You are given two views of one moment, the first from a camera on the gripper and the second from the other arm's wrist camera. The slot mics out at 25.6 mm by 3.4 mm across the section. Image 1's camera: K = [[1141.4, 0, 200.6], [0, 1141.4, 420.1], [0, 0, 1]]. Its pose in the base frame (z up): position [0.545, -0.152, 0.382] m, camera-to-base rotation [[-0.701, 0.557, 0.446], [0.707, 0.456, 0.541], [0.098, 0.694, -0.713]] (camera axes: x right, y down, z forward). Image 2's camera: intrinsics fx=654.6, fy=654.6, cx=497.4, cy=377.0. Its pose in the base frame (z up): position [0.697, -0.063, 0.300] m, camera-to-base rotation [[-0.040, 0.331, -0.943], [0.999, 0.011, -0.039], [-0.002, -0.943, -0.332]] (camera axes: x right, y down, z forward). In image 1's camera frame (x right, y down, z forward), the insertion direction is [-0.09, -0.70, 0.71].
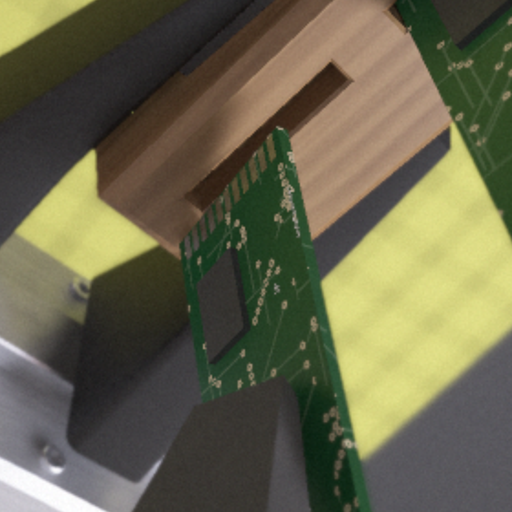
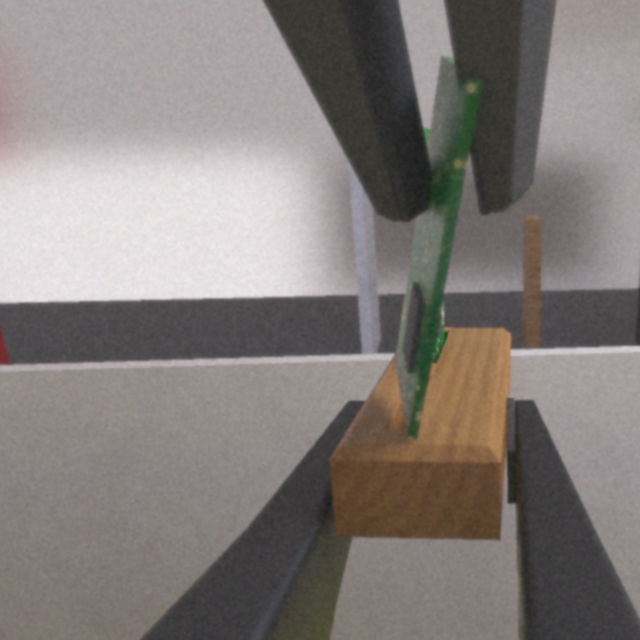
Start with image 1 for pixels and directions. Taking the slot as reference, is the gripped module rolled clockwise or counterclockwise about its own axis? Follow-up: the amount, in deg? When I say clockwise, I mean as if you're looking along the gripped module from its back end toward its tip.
Counterclockwise, 15.8 deg
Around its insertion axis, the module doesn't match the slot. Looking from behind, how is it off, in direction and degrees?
Counter-clockwise by 15.8°
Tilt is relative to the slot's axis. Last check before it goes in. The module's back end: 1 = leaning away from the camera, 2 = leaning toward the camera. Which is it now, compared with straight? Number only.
1
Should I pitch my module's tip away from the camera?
Yes.
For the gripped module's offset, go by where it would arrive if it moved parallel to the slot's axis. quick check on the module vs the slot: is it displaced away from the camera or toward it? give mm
away from the camera, 3.8 mm
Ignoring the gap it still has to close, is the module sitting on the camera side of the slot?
No
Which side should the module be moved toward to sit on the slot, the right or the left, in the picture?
right
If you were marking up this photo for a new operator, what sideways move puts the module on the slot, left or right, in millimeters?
Right, 5.5 mm
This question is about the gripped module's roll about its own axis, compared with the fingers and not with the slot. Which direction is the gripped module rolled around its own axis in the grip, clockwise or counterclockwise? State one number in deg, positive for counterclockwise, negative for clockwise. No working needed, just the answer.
31.1
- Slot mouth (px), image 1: (263, 142)
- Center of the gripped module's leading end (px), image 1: (230, 189)
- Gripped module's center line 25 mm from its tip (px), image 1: (259, 352)
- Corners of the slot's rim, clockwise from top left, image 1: (183, 199), (331, 63), (349, 80), (202, 213)
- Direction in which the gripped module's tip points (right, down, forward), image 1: [-0.13, -0.86, 0.49]
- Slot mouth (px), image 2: (410, 399)
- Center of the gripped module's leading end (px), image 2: (405, 399)
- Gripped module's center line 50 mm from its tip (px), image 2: (454, 95)
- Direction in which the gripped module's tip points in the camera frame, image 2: [-0.21, 0.85, 0.49]
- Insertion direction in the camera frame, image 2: [0.00, 0.94, 0.34]
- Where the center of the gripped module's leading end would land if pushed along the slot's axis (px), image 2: (405, 413)
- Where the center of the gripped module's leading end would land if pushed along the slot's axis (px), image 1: (227, 177)
